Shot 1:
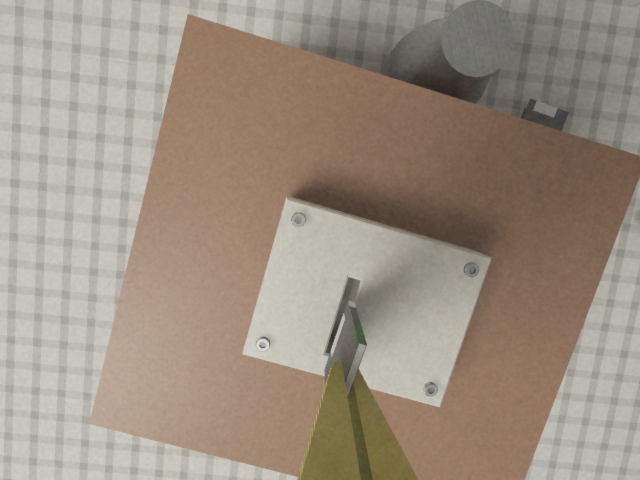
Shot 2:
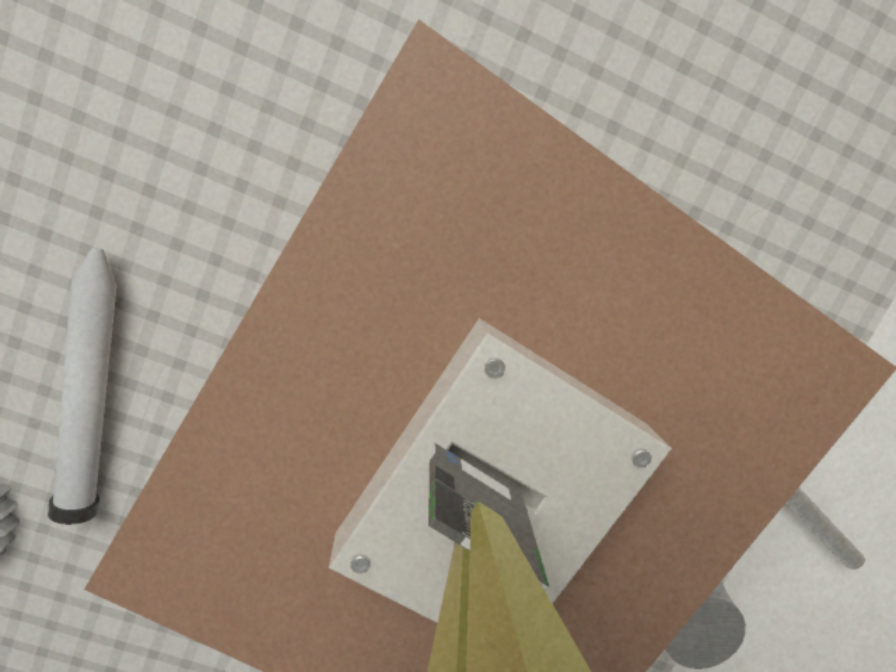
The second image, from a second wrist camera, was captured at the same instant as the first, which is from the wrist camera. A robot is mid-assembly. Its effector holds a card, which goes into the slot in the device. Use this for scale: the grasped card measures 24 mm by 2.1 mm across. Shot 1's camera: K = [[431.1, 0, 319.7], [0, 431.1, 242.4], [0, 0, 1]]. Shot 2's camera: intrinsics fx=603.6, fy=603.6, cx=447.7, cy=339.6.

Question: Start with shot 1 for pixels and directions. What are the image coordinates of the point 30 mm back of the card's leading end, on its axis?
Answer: x=346, y=384

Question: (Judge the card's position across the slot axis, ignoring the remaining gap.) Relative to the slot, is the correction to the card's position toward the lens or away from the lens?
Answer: Toward the lens

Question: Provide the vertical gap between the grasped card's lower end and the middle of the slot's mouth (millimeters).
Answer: 2.9 mm

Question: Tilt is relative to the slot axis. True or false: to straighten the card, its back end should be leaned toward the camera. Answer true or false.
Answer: true

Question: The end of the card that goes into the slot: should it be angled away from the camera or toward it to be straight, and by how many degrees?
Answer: Away from the camera, 3°

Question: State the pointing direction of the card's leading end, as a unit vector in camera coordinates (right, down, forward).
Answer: [-0.02, -0.18, 0.98]

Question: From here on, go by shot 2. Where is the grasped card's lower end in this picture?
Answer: x=477, y=473

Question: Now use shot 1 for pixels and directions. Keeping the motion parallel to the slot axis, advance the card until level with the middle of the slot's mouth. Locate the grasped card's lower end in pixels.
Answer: x=338, y=333

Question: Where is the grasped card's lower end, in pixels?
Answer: x=339, y=336

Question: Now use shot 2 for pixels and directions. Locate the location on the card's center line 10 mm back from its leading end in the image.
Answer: x=480, y=495

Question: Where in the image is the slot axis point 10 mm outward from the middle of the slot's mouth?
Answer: x=501, y=500

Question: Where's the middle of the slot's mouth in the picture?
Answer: x=495, y=478

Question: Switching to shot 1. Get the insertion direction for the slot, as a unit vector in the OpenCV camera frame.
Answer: [-0.02, -0.13, 0.99]

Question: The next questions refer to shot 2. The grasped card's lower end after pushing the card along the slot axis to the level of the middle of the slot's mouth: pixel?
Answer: x=475, y=468

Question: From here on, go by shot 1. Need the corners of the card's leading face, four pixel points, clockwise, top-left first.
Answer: x=347, y=300, x=354, y=302, x=330, y=371, x=324, y=369

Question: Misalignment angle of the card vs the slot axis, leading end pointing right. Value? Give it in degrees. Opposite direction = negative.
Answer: 1

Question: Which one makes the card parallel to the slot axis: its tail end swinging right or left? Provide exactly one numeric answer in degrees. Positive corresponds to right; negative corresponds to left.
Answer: 1

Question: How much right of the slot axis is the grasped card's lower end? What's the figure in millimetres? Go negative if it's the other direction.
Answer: -2.5

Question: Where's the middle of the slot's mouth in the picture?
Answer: x=343, y=317

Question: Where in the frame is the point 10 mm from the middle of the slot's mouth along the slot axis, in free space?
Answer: x=345, y=327
